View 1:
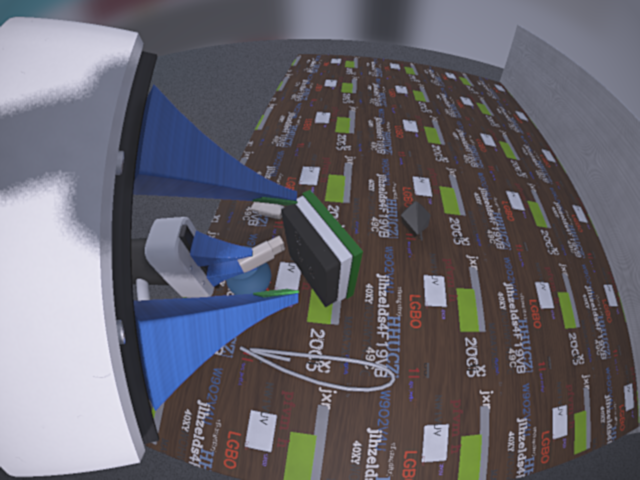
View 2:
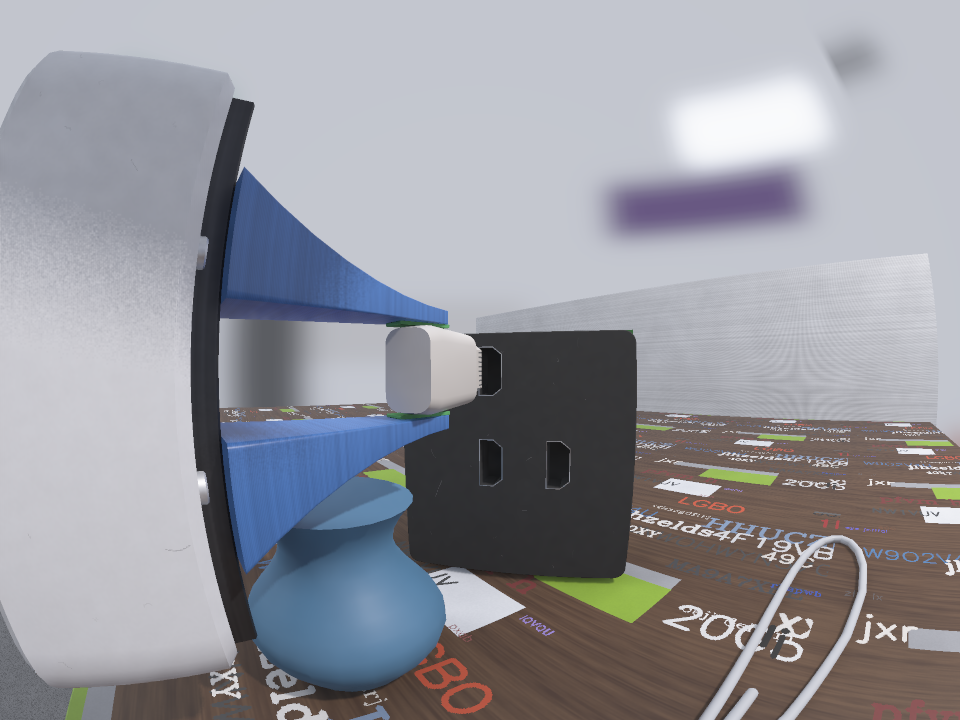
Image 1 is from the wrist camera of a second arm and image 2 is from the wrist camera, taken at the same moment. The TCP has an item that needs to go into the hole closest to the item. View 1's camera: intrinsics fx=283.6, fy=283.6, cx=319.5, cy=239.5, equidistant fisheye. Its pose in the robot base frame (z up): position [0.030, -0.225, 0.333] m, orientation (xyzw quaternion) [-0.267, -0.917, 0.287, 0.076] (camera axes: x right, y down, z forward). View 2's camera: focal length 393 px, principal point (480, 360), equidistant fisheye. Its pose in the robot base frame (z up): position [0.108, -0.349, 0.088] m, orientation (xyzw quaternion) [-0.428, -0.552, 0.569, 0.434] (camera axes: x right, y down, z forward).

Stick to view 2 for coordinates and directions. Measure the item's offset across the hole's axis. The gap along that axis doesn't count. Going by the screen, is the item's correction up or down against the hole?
The correction is down on the screen.

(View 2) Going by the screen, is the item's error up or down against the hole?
The error is up on the screen.

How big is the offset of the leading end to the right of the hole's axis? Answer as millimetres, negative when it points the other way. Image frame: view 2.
-3.0

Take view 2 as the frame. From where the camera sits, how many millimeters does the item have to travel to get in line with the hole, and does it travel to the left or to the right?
3.0 mm, to the right
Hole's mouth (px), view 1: (297, 238)
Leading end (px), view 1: (282, 243)
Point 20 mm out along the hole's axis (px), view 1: (281, 247)
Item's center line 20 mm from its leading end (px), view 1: (265, 252)
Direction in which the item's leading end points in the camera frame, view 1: [0.85, -0.45, 0.29]
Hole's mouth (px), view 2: (490, 371)
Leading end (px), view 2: (470, 369)
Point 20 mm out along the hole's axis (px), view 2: (476, 371)
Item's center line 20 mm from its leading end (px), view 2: (450, 369)
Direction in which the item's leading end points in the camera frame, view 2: [0.26, 0.02, 0.97]
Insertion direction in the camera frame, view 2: [0.26, 0.02, 0.97]
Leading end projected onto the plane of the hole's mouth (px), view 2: (482, 368)
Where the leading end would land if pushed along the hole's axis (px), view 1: (296, 236)
